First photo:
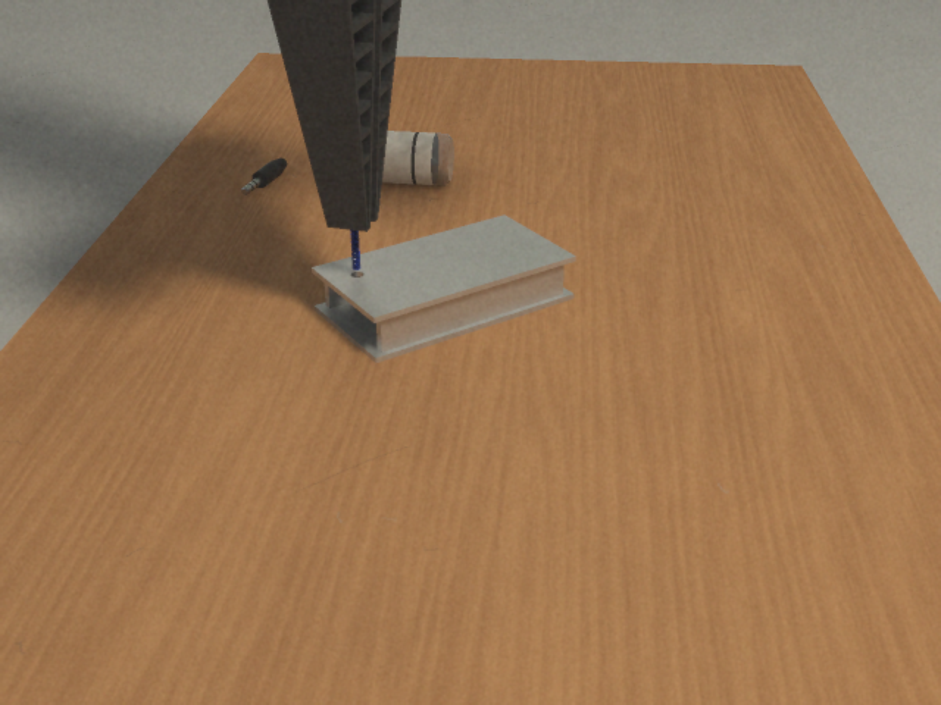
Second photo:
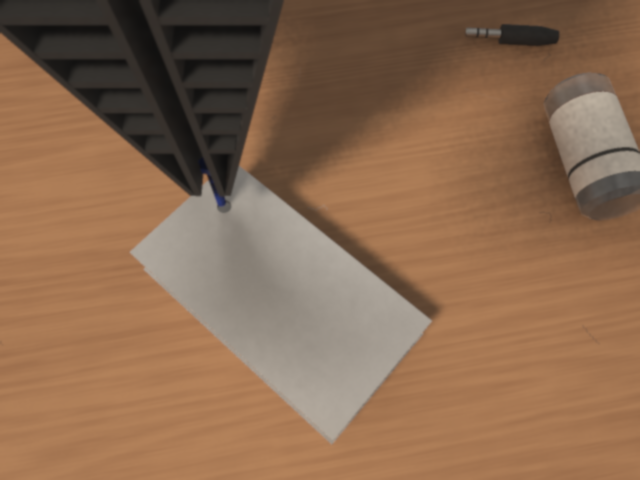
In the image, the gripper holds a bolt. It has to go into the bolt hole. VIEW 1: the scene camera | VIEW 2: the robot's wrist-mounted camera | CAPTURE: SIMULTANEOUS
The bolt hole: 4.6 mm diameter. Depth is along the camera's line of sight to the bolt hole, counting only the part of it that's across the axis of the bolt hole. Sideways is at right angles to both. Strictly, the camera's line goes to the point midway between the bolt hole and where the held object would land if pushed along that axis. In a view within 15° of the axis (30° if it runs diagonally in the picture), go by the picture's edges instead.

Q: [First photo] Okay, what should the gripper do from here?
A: It's lined up and straight, so slide it straight in.
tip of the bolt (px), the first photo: (356, 268)
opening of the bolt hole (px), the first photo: (357, 274)
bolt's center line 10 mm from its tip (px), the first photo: (355, 241)
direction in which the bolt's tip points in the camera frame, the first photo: [0.00, 0.87, 0.50]
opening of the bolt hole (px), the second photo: (224, 206)
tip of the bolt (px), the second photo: (221, 202)
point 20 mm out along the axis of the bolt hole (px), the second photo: (213, 174)
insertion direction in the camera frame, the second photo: [0.00, 0.40, 0.92]
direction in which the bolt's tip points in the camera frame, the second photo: [0.00, 0.40, 0.92]
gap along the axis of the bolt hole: 3 mm
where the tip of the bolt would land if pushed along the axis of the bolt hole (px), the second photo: (222, 206)
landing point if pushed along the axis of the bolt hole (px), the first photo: (356, 275)
